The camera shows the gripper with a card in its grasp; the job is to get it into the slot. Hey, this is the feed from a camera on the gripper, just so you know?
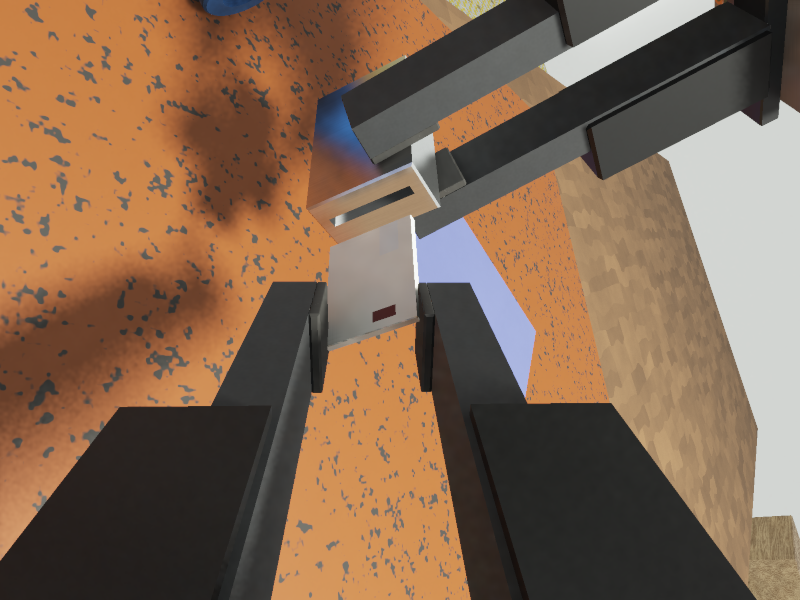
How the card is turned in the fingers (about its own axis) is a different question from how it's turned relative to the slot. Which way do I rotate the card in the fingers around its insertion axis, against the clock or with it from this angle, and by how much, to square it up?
With the clock, 30°
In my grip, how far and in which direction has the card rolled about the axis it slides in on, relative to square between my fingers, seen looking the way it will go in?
30° counterclockwise
